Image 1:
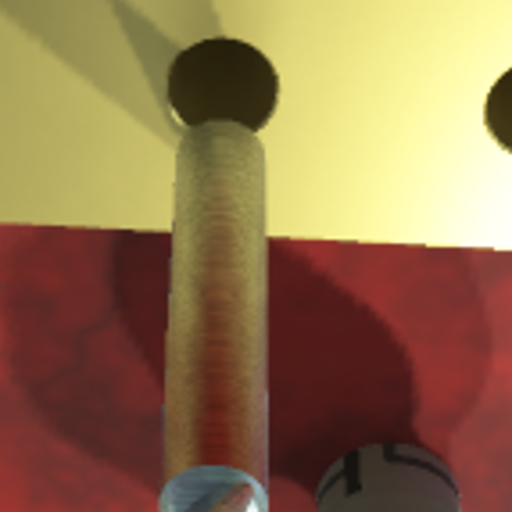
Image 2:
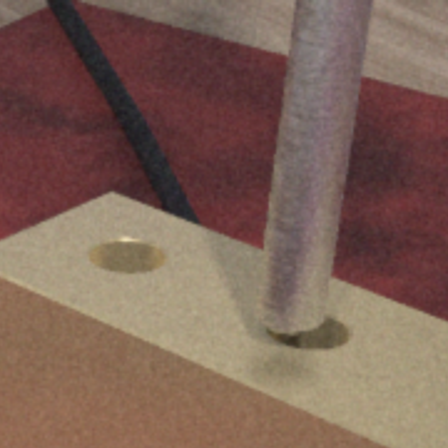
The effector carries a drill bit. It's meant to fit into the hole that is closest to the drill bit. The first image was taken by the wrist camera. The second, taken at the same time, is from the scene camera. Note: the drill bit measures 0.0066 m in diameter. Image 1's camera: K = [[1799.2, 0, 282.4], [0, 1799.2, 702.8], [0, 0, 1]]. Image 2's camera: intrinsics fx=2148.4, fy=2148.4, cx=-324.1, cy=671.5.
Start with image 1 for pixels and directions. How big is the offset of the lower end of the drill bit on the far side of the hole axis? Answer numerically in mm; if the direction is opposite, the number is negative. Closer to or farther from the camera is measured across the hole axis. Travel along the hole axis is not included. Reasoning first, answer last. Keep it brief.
Image 1: leading end at [221, 154], hole at [222, 90]
Image 2: leading end at [288, 321], hole at [309, 329]
Let g be the gap along the axis, d the offset away from image 1's camera, and s the offset to the right in image 1
s ≈ 0.0 mm
In image 1 it looks 4.4 mm out along the axis: 0.52 g + 0.85 d = 4.4
In image 2 it looks 0.6 mm out along the axis: 0.89 g - 0.39 d - 0.24 s = 0.6
Solving: g = 2.3 mm, d = 3.8 mm
Answer: 3.8

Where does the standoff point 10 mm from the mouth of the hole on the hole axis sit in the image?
[220, 169]

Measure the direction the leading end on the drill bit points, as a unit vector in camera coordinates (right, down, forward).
[-0.01, -0.77, 0.64]

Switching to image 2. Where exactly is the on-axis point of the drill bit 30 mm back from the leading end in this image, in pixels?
[331, 19]

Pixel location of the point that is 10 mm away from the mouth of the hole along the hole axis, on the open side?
[322, 236]

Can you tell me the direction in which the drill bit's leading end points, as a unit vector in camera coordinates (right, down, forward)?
[0.04, 0.80, 0.60]

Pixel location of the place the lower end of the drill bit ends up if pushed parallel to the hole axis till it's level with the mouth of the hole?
[285, 342]

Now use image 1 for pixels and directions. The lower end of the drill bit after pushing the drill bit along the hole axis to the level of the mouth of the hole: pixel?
[221, 136]

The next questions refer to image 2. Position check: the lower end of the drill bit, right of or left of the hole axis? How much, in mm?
left, 2.0 mm

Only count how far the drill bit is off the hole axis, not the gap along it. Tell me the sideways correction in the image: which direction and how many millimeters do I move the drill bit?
Right, 2.0 mm
